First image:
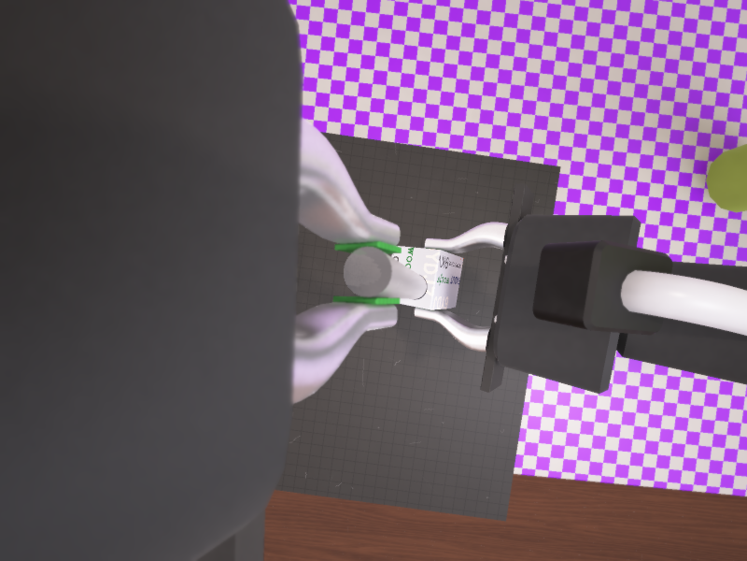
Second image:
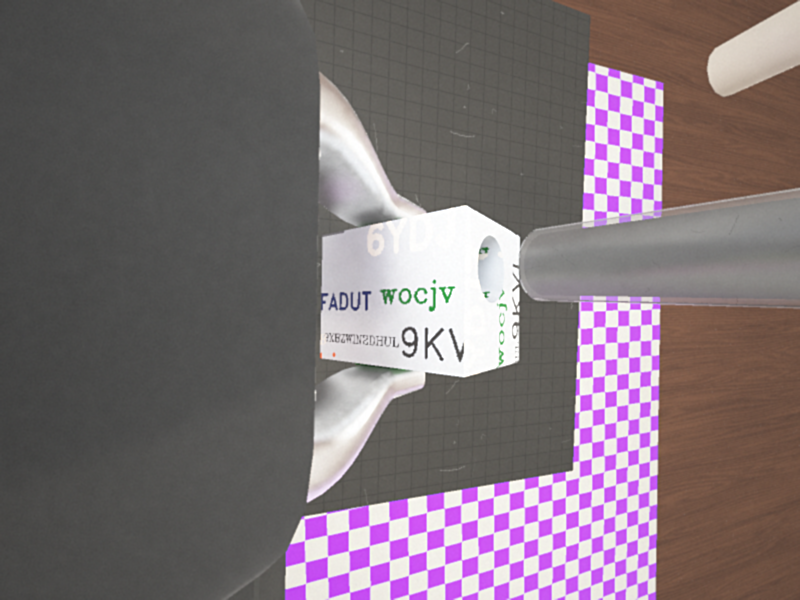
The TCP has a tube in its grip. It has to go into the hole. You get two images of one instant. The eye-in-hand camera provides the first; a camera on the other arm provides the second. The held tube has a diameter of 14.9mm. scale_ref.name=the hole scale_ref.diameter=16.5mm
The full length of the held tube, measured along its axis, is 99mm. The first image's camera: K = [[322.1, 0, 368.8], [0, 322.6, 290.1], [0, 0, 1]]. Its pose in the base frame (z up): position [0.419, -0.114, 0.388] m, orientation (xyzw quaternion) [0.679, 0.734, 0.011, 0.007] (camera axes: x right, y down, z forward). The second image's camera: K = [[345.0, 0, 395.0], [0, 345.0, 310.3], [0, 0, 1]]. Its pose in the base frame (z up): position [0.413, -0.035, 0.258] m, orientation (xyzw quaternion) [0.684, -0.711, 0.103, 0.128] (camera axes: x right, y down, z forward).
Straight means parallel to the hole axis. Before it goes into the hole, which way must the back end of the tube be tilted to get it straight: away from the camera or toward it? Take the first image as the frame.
The back end must be tilted 17° away from the camera.

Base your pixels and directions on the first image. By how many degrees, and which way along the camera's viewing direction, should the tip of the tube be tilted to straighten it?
17° toward the camera

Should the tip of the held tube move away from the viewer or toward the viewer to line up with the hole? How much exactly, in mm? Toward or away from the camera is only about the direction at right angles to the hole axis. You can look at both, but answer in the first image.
5 mm away
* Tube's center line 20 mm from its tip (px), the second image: (647, 258)
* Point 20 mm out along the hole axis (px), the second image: (584, 262)

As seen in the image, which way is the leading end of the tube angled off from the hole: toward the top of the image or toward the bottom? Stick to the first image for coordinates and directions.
bottom
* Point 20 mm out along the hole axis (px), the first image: (400, 285)
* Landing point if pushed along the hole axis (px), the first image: (422, 287)
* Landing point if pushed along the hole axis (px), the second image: (483, 269)
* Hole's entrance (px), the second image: (491, 269)
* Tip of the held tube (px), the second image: (536, 265)
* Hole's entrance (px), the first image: (415, 286)
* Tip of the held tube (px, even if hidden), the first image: (414, 286)
